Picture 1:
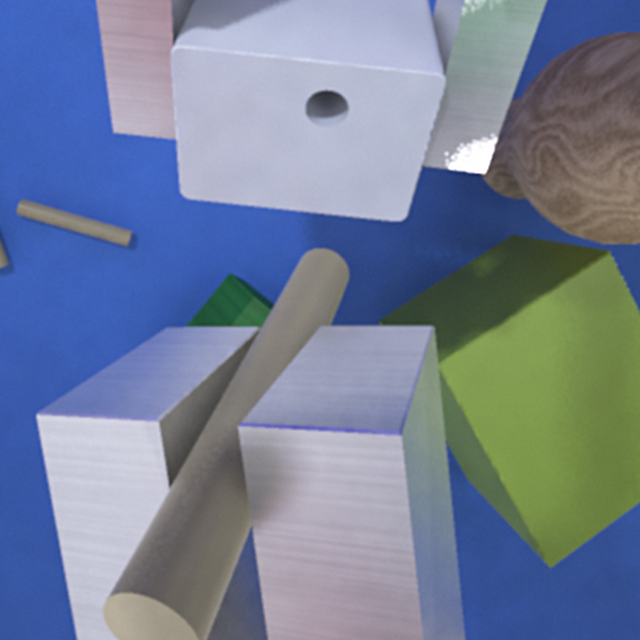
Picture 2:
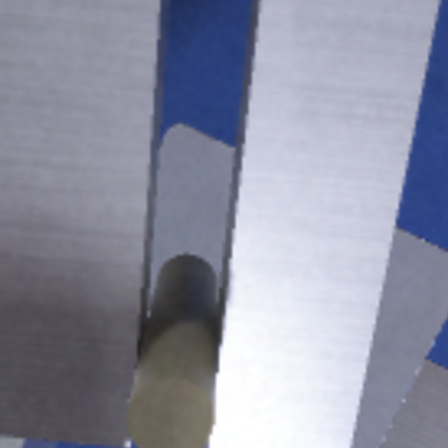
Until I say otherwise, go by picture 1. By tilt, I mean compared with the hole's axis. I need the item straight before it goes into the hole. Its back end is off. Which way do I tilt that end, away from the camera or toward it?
Away from the camera.
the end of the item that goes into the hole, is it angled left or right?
right
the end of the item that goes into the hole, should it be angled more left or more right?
left
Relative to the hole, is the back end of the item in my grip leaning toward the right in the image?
No
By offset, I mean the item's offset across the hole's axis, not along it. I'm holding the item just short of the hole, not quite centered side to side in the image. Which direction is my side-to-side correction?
Leftward.
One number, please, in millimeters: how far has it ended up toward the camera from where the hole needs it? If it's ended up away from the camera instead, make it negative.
-1.9 mm
